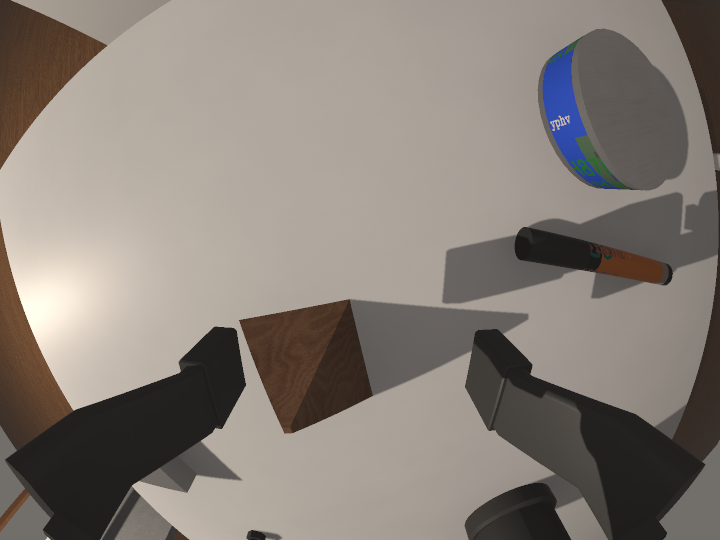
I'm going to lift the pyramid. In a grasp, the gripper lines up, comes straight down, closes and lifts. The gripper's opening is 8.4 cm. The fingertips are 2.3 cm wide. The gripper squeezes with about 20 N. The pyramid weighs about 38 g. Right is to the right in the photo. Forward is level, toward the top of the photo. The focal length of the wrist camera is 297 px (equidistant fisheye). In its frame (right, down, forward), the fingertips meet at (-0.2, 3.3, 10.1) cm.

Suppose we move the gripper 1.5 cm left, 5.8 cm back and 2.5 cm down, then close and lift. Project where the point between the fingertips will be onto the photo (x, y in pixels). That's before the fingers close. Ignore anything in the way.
(327, 430)

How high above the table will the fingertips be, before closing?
1.8 cm

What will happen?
It slips out as the fingers close.

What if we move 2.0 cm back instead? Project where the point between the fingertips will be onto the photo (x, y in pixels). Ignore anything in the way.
(355, 408)

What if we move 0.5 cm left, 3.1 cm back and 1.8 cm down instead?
(344, 400)
